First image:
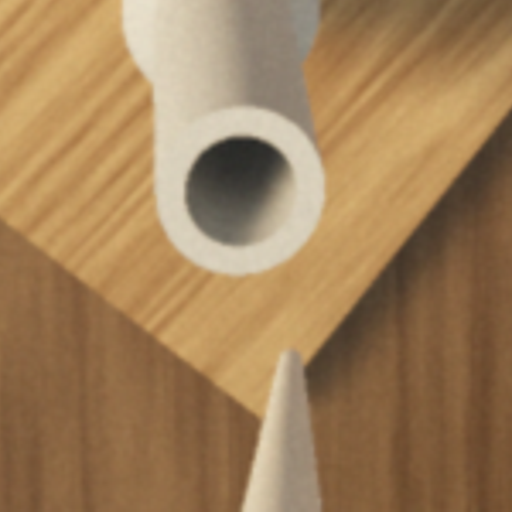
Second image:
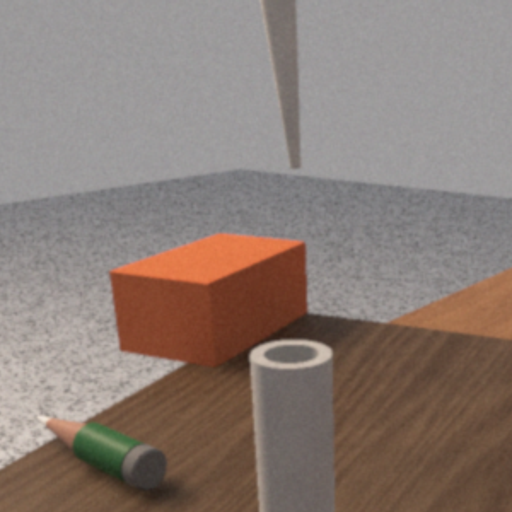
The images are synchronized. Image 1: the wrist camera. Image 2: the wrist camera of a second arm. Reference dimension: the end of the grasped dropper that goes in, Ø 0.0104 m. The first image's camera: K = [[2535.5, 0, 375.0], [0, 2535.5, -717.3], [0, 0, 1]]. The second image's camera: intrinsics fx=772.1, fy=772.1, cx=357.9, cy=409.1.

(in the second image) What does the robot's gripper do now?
Tilt the grasped dropper's tail end 4° right and 2° toward the camera, pivoting on its tip. Move the grasped dropper 2 mm left and 2 mm away from the camera. Then slide it straight in.

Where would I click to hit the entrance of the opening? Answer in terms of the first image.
x=240, y=190

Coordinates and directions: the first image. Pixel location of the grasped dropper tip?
x=290, y=360

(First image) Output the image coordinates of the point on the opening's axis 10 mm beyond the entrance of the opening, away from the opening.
x=244, y=227

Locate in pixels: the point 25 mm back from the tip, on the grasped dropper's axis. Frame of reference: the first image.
x=283, y=496

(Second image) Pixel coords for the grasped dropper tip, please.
x=295, y=168

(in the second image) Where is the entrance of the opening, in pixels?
x=291, y=353

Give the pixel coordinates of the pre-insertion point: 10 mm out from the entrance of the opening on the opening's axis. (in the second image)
x=289, y=309

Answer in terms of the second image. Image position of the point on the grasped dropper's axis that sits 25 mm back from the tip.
x=281, y=27

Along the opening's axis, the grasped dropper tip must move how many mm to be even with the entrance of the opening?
39 mm

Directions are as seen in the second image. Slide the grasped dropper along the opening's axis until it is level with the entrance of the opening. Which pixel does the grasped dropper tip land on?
x=301, y=356

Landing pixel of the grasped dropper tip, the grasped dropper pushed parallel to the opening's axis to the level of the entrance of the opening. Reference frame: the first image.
x=268, y=197

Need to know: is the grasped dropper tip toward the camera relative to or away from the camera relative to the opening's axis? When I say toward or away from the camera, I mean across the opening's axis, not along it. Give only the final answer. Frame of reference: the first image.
away
